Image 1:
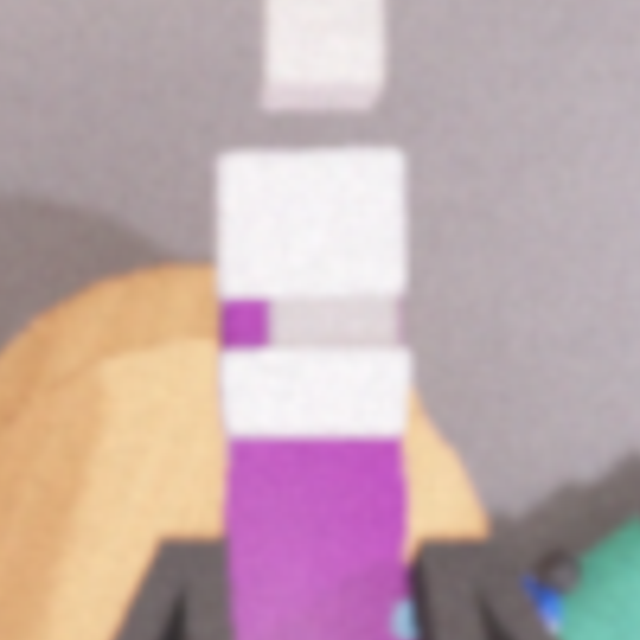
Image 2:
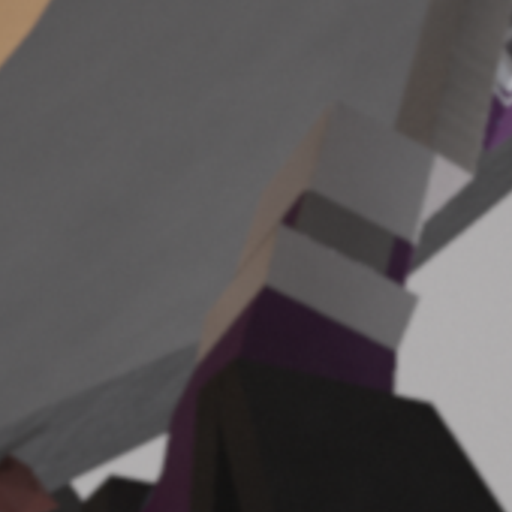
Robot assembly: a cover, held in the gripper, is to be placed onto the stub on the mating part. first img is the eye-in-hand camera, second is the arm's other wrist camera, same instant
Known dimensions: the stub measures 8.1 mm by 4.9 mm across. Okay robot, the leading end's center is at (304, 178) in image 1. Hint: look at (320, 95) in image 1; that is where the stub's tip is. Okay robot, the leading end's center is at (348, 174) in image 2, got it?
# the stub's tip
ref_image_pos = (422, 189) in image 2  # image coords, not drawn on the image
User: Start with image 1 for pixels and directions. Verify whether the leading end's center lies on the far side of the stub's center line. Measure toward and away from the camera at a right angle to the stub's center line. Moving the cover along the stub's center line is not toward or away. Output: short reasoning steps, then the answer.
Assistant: Image 1: leading end at (304, 178), stub at (320, 95)
Image 2: leading end at (348, 174), stub at (422, 189)
Let g be the gap along the axis, d the offset away from image 1's camera, and s the offset to the right in image 1
s ≈ -1.2 mm
In image 1 it looks 5.9 mm out along the axis: 0.91 g + 0.41 d = 5.9
In image 2 it looks -6.3 mm across the axis (right is positive): -0.96 d - 0.28 s = -6.3
Solving: g = 3.4 mm, d = 6.9 mm
Final answer: Yes

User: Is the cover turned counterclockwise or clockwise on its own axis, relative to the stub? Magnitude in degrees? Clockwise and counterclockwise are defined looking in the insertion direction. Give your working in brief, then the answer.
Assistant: Across its leading end, its midline runs from (217, 180) to (392, 175)
Matched to the stub, that would run from (217, 178) to (391, 178)
So it's rolled about 4° counterclockwise
Final answer: Counterclockwise, 4°
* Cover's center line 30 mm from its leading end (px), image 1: (311, 563)
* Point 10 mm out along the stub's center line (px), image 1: (322, 228)
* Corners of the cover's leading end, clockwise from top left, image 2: (334, 95), (442, 153), (360, 246), (259, 194)
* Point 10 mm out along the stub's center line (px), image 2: (400, 271)
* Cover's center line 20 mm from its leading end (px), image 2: (296, 347)
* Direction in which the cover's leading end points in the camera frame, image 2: [0.31, -0.79, 0.53]
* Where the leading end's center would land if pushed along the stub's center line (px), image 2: (355, 147)
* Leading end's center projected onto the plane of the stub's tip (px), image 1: (304, 136)

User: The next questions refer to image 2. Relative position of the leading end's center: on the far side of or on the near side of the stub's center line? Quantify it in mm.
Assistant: Near side, 2.9 mm
